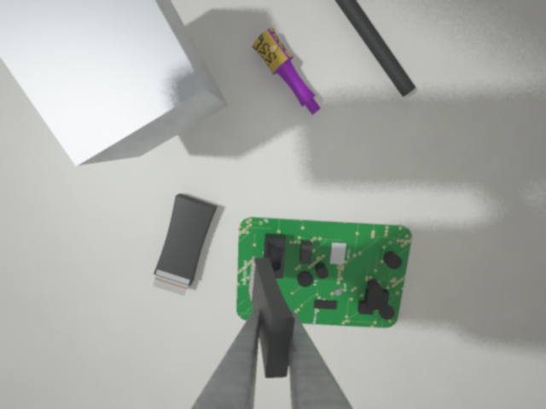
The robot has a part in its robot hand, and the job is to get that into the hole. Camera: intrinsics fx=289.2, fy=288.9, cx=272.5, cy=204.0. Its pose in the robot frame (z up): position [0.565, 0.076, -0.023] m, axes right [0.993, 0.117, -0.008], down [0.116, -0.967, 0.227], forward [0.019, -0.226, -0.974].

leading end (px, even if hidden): (258, 272)
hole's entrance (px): (274, 258)
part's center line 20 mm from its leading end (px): (265, 297)
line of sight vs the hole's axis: 24°
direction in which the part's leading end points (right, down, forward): [-0.18, -0.21, 0.96]
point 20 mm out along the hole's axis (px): (273, 280)
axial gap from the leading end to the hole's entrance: 9 mm
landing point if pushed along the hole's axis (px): (259, 263)
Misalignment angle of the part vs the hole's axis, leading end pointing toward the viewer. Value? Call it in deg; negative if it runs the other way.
-1
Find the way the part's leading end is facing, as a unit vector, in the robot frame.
[-0.18, -0.03, -0.98]
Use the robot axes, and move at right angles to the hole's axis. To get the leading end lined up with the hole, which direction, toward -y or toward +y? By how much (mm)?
3 mm +y
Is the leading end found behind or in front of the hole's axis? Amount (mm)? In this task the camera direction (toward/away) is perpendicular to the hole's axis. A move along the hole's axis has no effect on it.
3 mm behind
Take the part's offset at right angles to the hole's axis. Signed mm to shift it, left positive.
-6 mm
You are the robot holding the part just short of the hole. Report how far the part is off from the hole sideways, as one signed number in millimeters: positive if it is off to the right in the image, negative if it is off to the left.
-6 mm
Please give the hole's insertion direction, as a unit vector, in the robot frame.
[0.00, 0.00, -1.00]
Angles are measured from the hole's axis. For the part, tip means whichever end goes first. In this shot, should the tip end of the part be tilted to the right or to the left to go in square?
It should be tilted to the right.
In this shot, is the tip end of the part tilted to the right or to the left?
It's tilted to the left.
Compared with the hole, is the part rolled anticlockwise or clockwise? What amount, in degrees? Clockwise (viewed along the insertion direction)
3° clockwise
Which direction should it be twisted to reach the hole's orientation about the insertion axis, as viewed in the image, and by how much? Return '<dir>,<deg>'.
counterclockwise,3
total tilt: 11°
